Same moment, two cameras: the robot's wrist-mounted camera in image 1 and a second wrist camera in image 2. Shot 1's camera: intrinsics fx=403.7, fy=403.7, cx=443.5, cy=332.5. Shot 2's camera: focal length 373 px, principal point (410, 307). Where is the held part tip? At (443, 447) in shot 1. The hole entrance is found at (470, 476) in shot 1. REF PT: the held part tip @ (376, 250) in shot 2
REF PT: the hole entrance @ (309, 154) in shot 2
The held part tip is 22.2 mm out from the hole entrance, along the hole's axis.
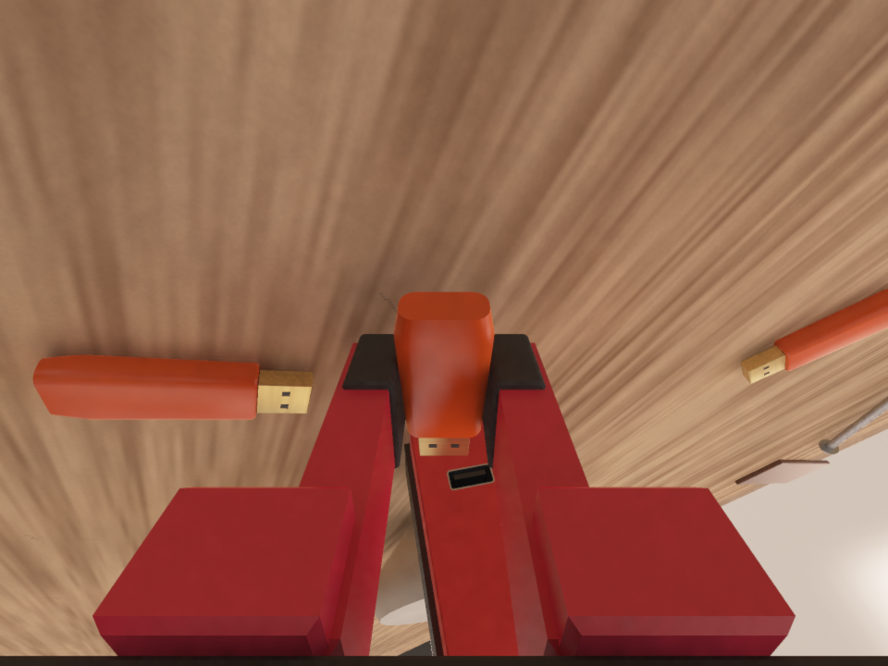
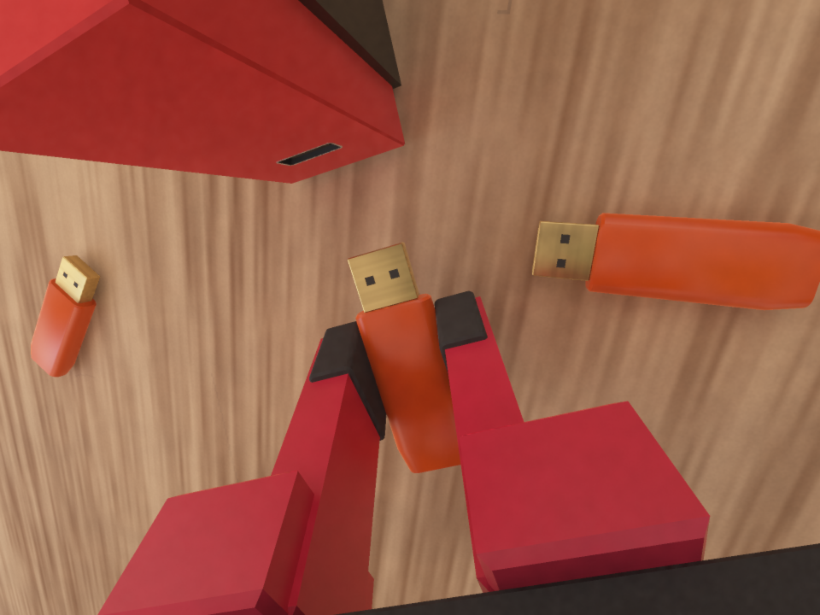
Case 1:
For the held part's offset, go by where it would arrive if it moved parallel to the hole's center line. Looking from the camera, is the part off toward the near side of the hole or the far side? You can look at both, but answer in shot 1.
Near side
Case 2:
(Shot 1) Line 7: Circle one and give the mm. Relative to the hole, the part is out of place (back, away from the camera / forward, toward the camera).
Forward, toward the camera, 3.4 mm
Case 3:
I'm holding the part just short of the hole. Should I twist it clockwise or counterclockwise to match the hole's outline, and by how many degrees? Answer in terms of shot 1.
Counterclockwise, 12 degrees.
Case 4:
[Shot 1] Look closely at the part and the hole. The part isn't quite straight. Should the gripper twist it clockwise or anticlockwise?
anticlockwise
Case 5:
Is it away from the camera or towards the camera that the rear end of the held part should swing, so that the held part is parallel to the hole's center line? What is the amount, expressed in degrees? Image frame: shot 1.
1° away
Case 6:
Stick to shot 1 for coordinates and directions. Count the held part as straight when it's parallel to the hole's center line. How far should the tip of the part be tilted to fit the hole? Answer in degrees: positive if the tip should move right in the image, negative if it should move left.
-3°
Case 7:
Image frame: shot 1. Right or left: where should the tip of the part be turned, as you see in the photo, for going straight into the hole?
left
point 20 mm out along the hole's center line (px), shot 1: (478, 445)
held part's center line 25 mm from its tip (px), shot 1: (443, 393)
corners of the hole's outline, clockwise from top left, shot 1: (447, 471), (488, 464), (493, 481), (451, 489)
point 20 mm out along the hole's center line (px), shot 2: (335, 249)
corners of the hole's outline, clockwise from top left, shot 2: (276, 162), (329, 142), (341, 147), (291, 165)
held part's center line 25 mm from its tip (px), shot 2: (409, 359)
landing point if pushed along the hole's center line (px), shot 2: (348, 140)
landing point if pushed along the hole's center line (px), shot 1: (440, 481)
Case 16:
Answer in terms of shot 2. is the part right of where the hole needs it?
yes
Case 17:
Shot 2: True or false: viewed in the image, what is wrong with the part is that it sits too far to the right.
True
